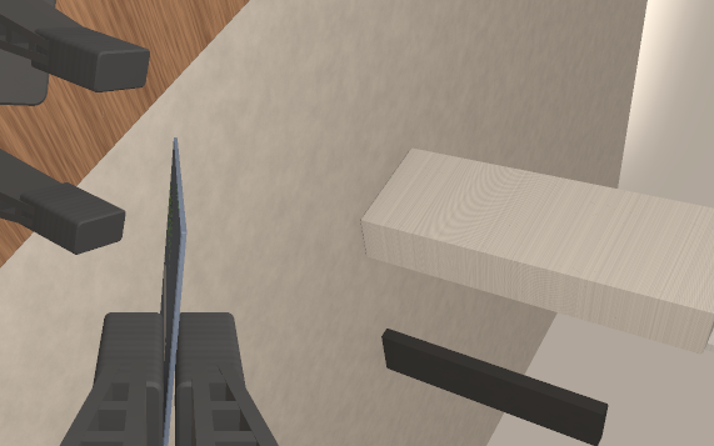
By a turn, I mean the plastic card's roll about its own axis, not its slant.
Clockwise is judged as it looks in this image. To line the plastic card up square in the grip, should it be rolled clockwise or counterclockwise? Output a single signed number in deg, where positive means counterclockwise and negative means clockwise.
4

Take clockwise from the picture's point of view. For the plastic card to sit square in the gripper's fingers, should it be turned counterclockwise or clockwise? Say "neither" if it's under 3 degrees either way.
counterclockwise

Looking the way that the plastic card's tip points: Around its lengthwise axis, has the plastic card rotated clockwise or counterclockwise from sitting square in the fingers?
clockwise
